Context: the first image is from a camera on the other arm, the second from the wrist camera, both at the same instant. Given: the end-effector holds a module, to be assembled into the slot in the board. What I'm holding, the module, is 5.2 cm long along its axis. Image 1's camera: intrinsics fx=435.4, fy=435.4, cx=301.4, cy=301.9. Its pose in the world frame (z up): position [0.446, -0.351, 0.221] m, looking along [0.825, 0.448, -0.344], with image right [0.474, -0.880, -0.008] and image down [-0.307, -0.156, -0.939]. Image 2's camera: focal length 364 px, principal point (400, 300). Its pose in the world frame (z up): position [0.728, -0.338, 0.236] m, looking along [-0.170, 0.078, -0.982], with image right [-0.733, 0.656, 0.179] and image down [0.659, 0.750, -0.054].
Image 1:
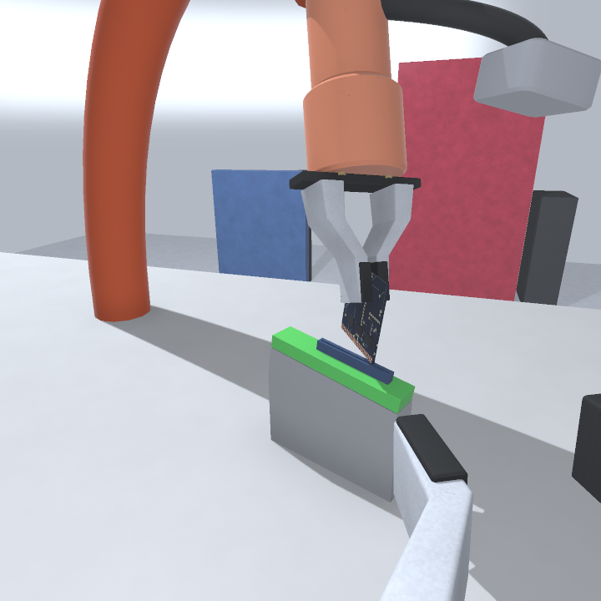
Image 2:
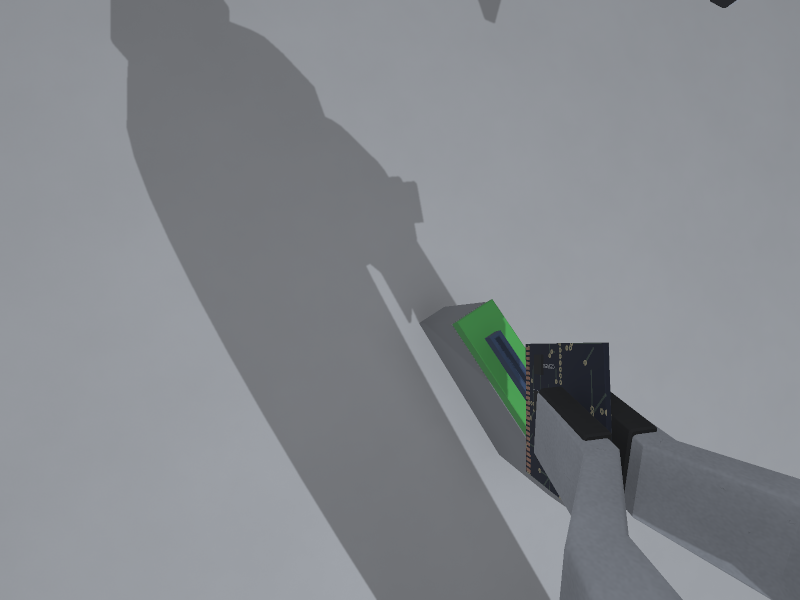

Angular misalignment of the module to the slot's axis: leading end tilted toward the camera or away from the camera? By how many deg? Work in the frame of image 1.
Toward, 3.0°
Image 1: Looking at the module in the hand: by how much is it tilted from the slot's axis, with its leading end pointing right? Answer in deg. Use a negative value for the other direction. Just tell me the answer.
0.5
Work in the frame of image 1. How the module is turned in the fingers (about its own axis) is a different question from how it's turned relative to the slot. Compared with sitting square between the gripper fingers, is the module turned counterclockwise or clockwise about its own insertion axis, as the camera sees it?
Clockwise
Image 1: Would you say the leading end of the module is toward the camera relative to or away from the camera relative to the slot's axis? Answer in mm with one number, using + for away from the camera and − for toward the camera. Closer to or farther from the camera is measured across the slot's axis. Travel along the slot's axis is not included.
8.0
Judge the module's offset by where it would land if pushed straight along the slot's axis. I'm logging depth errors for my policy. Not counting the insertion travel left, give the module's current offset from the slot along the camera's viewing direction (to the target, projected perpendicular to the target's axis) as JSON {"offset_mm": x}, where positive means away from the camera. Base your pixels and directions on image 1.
{"offset_mm": 8.0}
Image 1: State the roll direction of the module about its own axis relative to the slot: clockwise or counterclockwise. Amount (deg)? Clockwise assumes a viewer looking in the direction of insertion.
Clockwise, 35.0°
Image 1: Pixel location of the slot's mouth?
(354, 355)
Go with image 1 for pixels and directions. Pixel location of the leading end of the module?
(356, 344)
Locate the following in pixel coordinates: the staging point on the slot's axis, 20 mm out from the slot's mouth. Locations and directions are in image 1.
(359, 328)
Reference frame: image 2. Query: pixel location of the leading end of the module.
(527, 406)
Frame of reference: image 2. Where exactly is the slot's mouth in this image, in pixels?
(531, 388)
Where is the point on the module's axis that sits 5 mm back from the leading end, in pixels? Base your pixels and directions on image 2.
(532, 408)
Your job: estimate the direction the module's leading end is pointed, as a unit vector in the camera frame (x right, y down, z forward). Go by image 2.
[-0.08, 0.13, 0.99]
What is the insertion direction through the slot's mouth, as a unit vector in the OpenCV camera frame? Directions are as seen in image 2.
[-0.10, 0.18, 0.98]
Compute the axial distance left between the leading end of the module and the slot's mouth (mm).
3.7 mm
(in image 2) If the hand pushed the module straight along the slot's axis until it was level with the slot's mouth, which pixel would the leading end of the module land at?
(523, 405)
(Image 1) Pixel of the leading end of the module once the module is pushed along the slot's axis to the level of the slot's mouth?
(355, 349)
